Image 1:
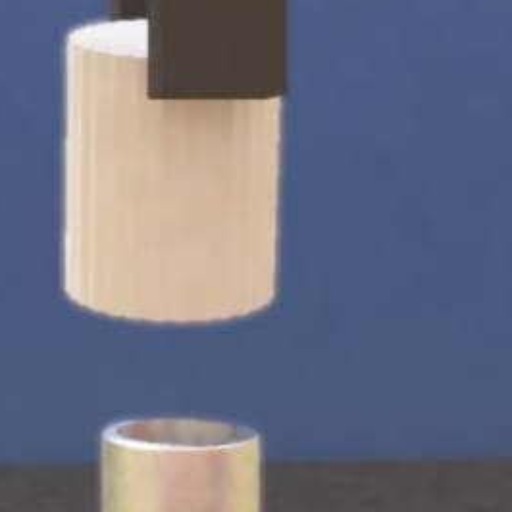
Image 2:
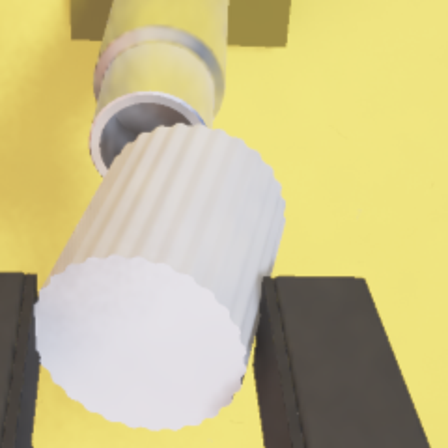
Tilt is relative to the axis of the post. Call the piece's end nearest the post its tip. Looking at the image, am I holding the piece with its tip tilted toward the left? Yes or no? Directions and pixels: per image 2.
No
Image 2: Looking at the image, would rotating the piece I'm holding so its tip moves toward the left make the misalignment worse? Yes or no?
No
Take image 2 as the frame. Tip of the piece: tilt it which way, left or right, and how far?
10° to the left
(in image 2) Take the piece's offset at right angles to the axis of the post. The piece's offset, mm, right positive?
6.3 mm
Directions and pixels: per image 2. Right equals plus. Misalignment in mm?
6.3 mm
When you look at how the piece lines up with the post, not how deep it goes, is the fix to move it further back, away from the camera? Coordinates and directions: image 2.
Yes
